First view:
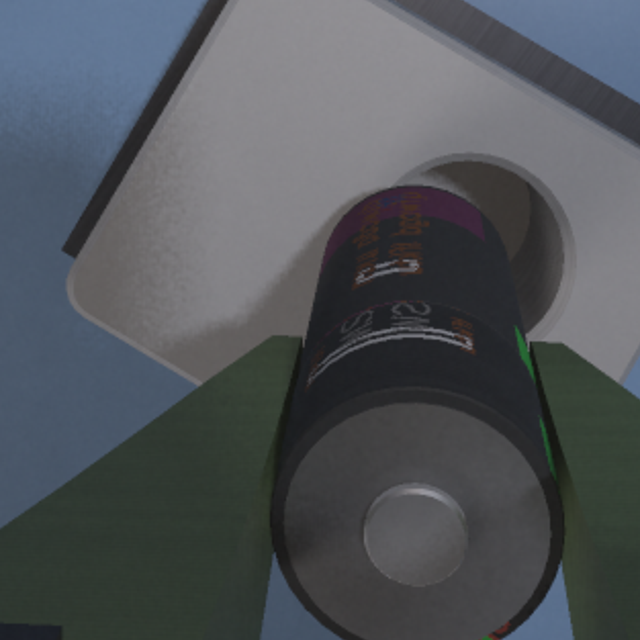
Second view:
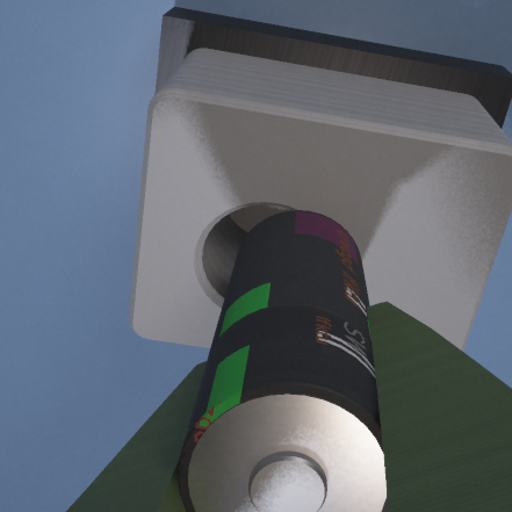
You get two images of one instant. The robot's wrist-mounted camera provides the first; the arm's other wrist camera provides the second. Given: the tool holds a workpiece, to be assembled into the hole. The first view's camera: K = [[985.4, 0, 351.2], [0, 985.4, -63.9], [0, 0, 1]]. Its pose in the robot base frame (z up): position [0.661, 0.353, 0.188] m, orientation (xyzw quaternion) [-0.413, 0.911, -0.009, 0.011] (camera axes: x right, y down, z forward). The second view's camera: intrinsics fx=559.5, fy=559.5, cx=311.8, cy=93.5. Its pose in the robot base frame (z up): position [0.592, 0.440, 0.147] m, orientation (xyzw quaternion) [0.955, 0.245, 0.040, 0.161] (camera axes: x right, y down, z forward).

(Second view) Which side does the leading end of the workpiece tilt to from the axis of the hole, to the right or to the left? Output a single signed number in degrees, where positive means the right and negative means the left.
+1
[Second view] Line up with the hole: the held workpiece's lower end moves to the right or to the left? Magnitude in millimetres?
Left, 7.1 mm
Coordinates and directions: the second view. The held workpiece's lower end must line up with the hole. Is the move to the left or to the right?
Left
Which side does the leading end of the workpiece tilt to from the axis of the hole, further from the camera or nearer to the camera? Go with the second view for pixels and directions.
Further
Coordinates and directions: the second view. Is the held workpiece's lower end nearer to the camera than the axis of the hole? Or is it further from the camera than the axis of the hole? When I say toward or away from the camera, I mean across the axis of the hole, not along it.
Nearer
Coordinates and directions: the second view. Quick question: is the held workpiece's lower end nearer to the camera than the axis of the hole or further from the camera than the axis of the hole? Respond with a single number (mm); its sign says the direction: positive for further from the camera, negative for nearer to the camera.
-3.8
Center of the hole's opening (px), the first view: (469, 259)
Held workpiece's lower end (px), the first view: (415, 274)
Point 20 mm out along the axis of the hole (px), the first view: (486, 308)
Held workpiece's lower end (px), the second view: (298, 269)
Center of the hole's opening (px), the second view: (265, 264)
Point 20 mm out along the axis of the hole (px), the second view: (256, 332)
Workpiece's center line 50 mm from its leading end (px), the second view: (288, 482)
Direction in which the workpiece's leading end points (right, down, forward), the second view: [0.00, -0.19, 0.98]
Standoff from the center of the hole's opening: 5.7 mm
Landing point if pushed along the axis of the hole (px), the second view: (299, 252)
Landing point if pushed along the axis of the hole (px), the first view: (413, 262)
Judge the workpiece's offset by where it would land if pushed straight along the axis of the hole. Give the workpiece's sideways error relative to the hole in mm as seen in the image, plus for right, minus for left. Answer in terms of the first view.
-7.9 mm
